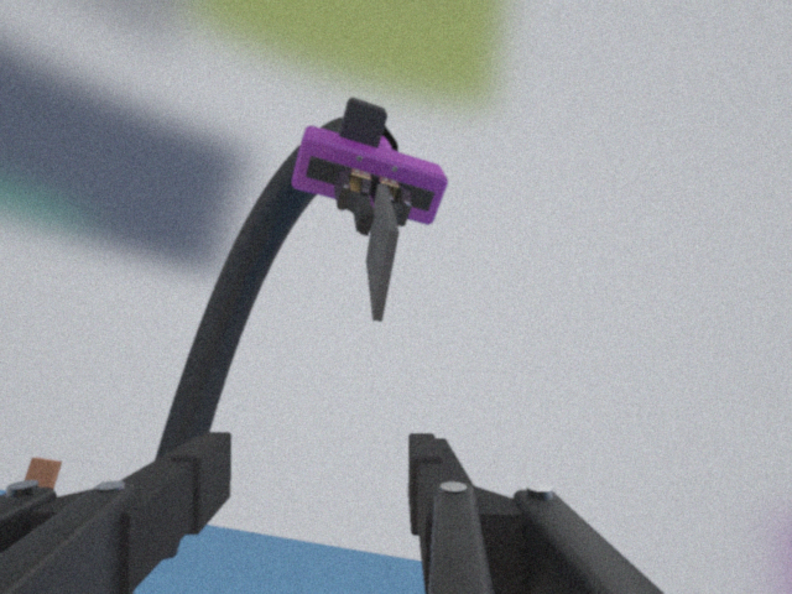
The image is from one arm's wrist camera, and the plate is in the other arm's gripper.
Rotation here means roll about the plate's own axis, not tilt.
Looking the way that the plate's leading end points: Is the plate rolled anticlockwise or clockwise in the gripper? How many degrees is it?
8° clockwise

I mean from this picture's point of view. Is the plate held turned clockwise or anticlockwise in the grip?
anticlockwise

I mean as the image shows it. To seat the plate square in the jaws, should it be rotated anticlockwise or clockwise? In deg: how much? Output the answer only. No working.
8° clockwise
